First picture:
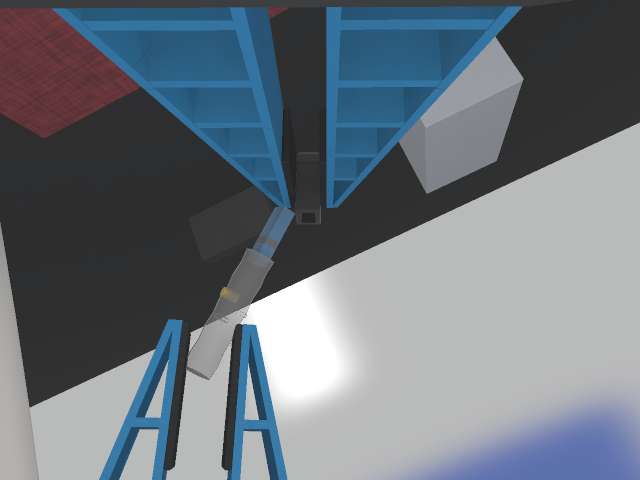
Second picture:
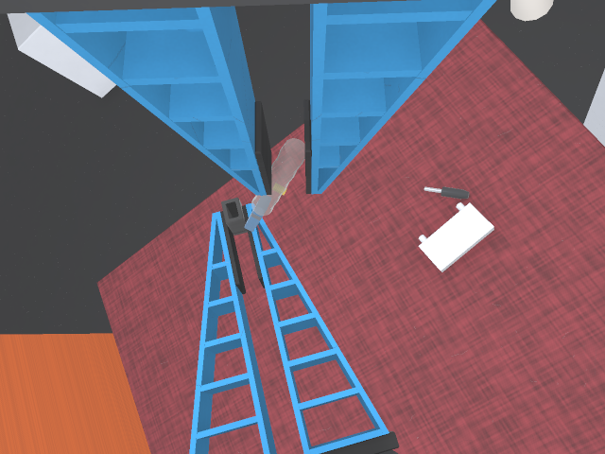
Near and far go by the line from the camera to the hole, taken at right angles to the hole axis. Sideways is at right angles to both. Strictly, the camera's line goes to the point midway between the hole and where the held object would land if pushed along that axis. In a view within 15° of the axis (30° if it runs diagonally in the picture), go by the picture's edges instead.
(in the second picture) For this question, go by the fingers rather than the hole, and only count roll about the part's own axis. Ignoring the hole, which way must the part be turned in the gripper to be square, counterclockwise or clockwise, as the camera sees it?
It must be turned counterclockwise in the gripper.

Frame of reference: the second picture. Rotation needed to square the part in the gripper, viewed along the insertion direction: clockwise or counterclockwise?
Counterclockwise

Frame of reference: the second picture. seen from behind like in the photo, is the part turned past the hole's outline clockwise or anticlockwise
clockwise

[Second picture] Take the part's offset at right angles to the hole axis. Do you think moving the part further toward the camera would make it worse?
Yes

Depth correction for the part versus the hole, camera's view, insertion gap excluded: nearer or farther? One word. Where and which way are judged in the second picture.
farther

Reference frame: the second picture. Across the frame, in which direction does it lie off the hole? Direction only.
right

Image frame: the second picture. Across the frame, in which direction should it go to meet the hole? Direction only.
left

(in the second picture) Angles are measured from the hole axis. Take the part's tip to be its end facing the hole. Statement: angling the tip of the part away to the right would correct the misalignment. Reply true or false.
true

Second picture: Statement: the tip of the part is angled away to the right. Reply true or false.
false

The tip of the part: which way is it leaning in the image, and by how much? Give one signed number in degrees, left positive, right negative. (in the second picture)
27°
